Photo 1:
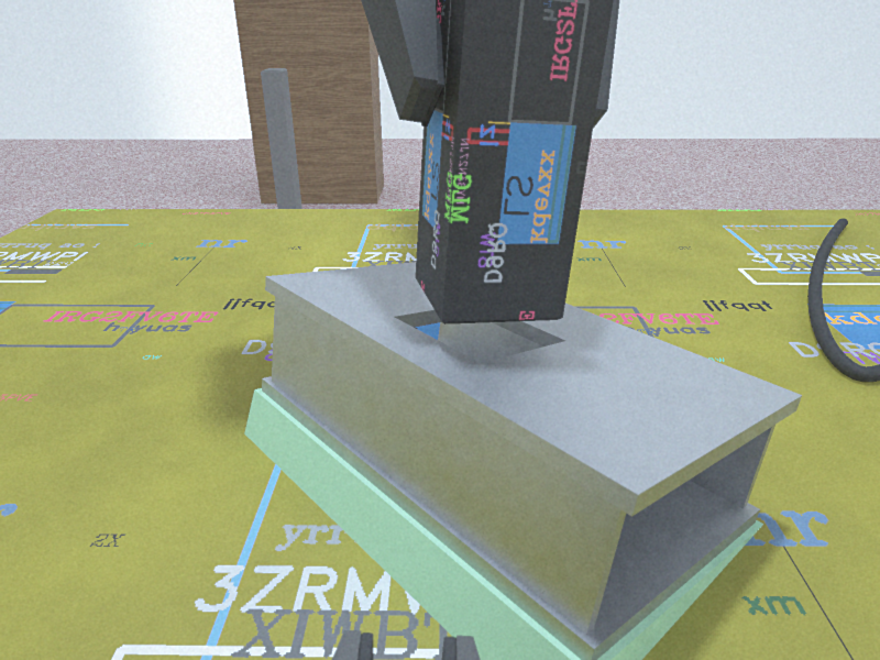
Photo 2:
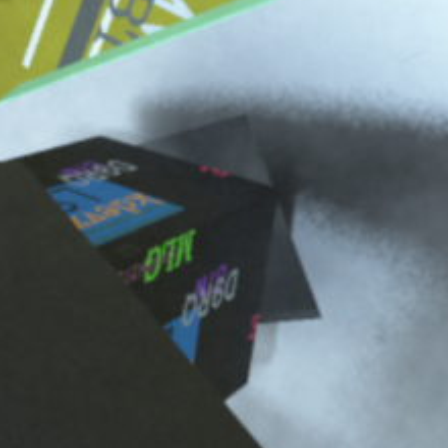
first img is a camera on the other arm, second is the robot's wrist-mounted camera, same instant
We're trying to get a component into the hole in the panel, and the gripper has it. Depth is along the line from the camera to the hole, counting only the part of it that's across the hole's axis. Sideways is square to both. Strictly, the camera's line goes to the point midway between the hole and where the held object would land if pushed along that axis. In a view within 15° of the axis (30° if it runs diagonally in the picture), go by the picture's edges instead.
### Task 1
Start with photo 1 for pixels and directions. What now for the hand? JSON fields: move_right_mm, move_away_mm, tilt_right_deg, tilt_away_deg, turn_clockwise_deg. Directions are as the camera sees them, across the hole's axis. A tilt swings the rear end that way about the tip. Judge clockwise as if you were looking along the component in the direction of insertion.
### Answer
{"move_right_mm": 0.1, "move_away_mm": -1.1, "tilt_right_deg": 3, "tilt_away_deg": 4, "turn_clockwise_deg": -28}
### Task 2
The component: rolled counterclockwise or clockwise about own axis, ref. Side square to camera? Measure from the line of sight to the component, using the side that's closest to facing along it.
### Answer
Counterclockwise
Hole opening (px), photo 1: (479, 328)
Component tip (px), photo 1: (484, 300)
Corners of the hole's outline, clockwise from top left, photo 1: (393, 316), (478, 302), (566, 340), (481, 363)
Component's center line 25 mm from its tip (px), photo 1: (492, 223)
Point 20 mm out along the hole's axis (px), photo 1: (489, 269)
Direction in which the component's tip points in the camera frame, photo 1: [-0.07, 0.91, 0.41]
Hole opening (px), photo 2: (191, 232)
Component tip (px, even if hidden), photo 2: (173, 250)
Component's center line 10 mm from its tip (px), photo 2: (145, 264)
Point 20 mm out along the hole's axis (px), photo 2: (140, 266)
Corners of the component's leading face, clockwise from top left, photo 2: (107, 141), (274, 191), (245, 372), (89, 299)
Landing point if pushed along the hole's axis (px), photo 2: (196, 235)
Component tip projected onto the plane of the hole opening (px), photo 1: (479, 327)
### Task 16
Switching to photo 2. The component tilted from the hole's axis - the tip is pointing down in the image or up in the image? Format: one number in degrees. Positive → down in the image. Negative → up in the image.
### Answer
4.9
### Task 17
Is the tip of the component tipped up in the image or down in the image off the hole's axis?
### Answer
Down
